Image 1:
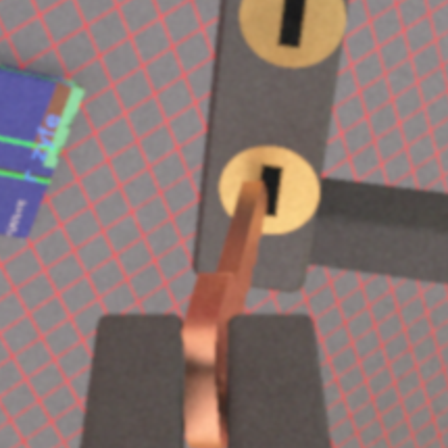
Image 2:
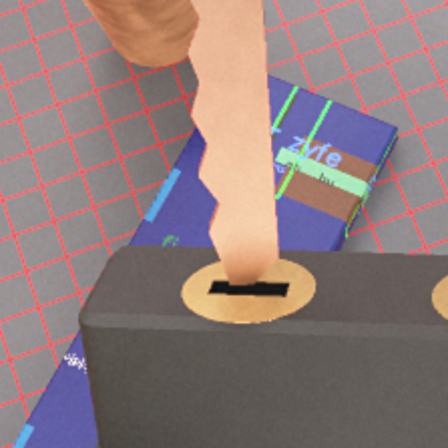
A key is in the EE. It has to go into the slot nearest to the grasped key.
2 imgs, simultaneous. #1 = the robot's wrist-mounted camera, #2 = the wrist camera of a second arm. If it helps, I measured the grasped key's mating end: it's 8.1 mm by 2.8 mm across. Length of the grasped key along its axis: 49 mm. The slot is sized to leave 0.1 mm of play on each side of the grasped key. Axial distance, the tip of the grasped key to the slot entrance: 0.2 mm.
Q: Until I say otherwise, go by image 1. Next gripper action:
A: Roll the key 9.3° clockwise, as seen from its rear end. Shift the key 1.6 mm to the right and 1.1 mm nearer to the camera. Then guide it straight in.
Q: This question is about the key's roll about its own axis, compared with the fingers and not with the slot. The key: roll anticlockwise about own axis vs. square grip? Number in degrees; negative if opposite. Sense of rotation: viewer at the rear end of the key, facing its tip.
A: 3.9
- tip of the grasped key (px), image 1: (256, 196)
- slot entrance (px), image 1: (269, 190)
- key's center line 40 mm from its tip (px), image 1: (213, 358)
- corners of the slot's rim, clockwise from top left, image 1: (262, 163), (283, 166), (276, 217), (255, 214)
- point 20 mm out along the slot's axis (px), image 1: (255, 265)
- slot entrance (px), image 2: (249, 288)
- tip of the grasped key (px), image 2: (241, 278)
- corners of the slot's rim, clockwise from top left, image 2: (213, 280), (290, 283), (285, 297), (207, 294)
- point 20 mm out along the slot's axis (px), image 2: (234, 109)
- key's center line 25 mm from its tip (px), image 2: (223, 48)
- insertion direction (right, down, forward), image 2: [0.01, 0.83, 0.56]
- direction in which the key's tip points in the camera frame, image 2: [0.01, 0.85, 0.53]
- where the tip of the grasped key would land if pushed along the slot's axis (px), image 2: (242, 280)
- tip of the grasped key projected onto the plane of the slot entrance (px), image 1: (256, 195)
